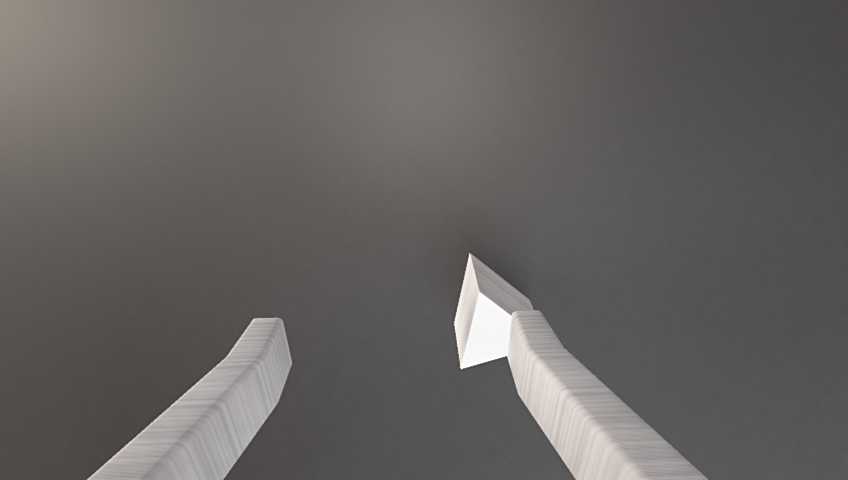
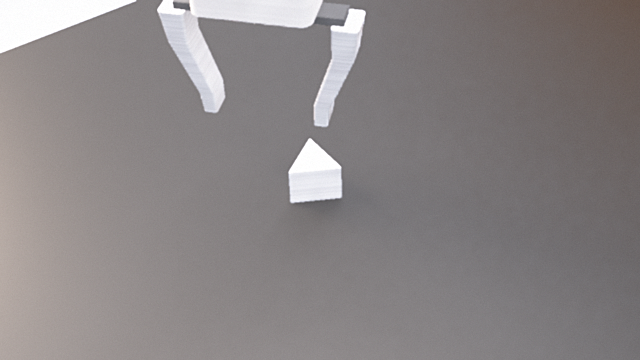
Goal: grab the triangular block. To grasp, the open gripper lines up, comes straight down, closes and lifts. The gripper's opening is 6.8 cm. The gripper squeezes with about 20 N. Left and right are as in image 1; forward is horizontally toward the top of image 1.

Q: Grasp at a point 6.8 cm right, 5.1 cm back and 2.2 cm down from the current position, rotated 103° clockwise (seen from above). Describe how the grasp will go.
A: The fingers miss it, and close on air.
